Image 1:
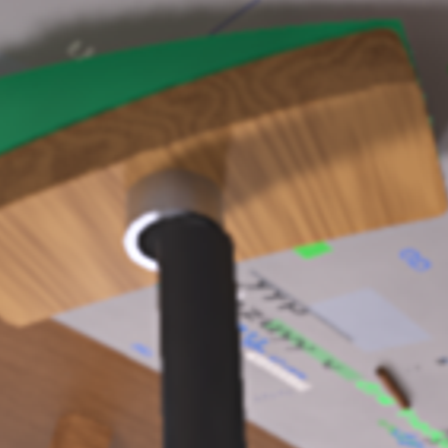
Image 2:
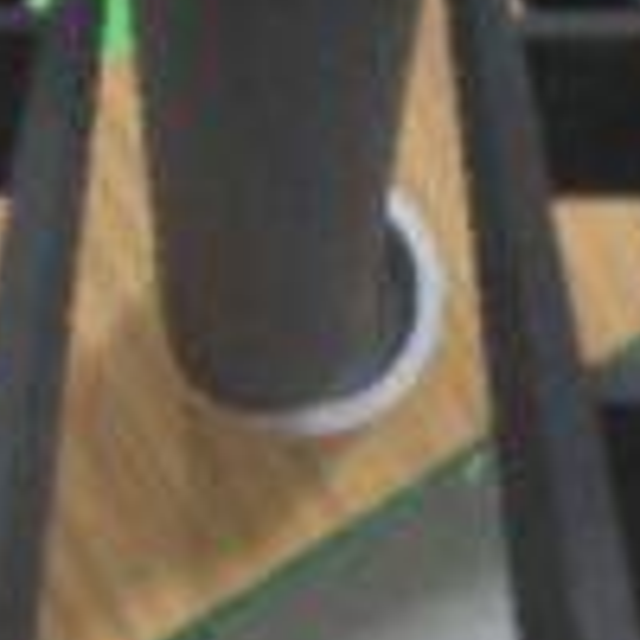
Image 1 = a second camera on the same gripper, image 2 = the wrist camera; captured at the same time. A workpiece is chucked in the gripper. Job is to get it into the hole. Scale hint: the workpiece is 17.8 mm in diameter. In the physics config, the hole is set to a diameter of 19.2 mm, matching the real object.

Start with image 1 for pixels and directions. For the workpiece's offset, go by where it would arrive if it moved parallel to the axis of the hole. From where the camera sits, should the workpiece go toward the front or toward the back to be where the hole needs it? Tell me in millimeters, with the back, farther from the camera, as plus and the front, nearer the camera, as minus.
+1 mm

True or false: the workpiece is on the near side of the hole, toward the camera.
True

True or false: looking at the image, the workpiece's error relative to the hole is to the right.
True

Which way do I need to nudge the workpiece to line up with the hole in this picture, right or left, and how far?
Left, 4 mm

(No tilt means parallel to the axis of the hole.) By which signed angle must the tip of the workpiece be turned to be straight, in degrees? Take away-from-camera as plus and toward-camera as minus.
+9.9°

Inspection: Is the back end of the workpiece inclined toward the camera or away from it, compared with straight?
The back end is inclined 9.9° away from the camera.

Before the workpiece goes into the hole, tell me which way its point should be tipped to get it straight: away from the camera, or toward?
Away
